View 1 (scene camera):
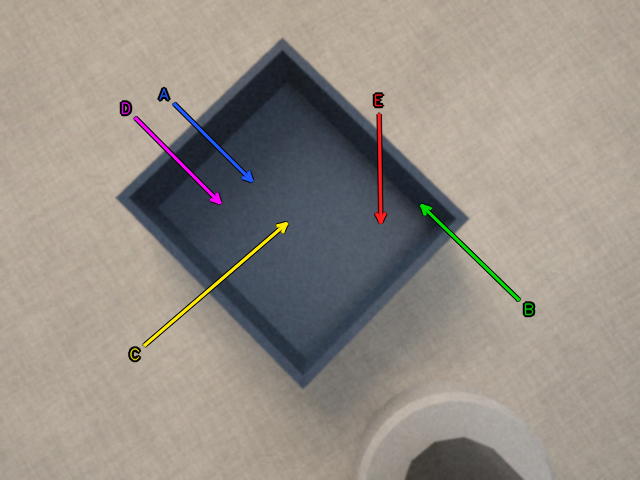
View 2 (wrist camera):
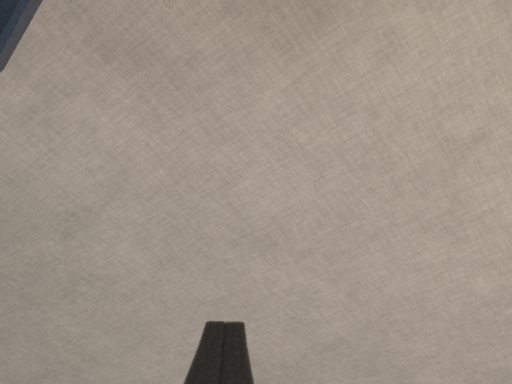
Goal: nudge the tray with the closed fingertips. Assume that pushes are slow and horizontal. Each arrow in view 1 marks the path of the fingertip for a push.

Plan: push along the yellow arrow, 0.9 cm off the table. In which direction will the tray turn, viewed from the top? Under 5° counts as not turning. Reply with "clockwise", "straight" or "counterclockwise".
straight
